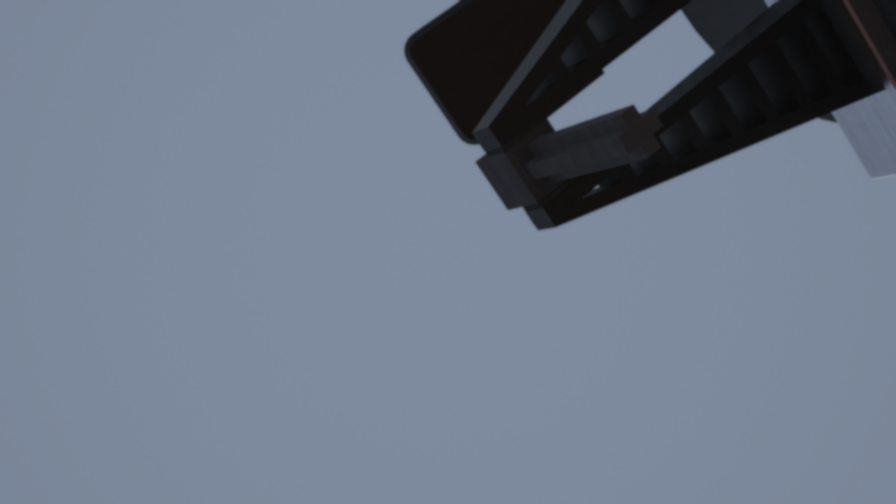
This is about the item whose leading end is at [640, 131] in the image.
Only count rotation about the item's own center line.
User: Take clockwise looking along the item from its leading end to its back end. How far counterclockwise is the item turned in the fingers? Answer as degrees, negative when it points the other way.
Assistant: 0.0

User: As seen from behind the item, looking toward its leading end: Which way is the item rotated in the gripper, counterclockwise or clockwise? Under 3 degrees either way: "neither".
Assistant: neither

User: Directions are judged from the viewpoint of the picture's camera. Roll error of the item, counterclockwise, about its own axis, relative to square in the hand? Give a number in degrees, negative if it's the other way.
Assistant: 0.0
